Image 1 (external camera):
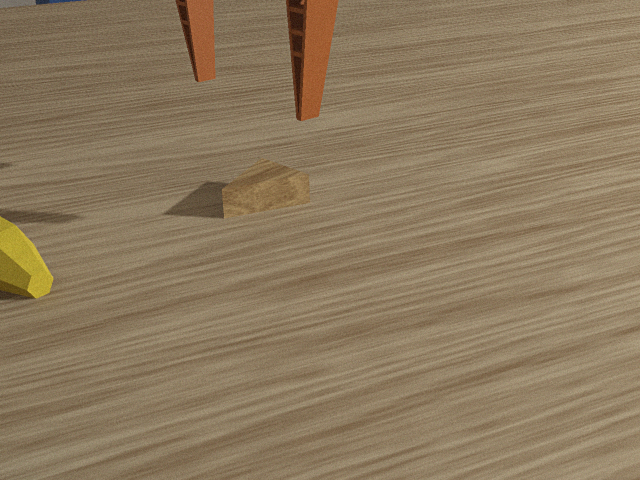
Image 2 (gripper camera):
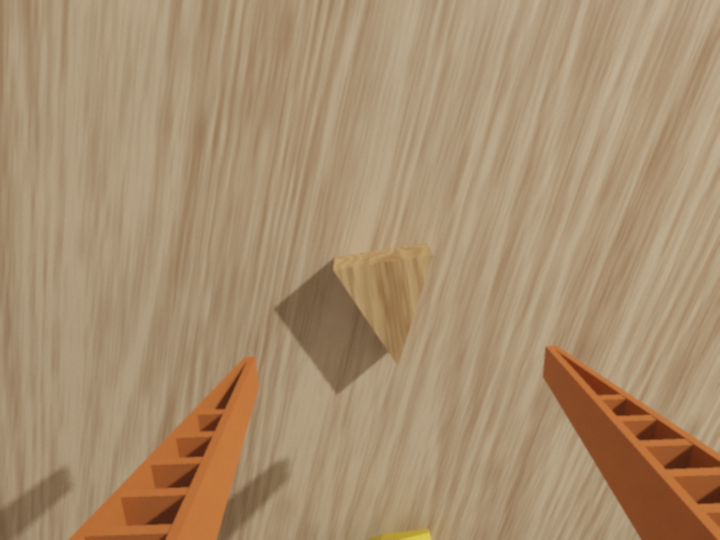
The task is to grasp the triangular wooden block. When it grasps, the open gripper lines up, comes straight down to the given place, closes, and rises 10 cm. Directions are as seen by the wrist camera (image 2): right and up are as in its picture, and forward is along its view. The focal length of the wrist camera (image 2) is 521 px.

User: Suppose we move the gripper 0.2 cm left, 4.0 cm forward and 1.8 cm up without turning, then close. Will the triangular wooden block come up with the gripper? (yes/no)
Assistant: yes

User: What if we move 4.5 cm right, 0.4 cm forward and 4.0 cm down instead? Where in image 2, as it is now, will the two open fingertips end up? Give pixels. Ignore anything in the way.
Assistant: [433, 521] and [710, 511]

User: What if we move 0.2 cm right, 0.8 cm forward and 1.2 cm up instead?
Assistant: [271, 320] and [542, 310]
